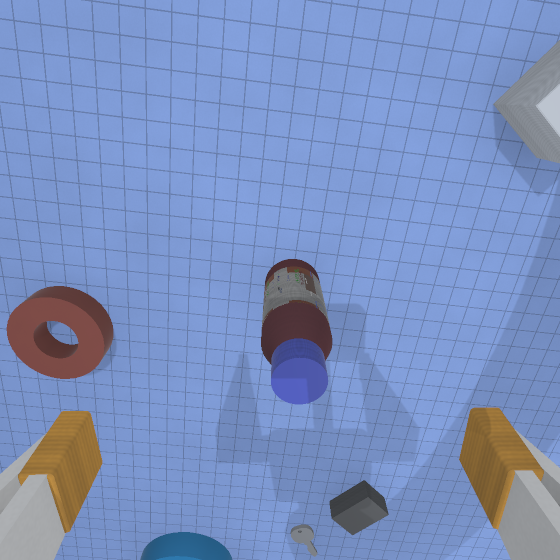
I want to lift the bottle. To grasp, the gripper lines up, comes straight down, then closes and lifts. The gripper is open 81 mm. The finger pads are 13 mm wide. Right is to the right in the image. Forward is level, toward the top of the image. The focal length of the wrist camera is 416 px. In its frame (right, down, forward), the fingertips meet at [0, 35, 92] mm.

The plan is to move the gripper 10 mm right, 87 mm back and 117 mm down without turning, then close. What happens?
The fingers miss it, and close on air.

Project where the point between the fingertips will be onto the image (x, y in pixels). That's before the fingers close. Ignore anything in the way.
[297, 398]

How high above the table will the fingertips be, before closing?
93 mm

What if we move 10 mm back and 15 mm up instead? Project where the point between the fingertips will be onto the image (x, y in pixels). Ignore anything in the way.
[281, 529]

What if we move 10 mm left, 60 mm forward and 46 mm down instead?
[241, 131]

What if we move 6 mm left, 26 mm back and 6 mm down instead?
[256, 495]
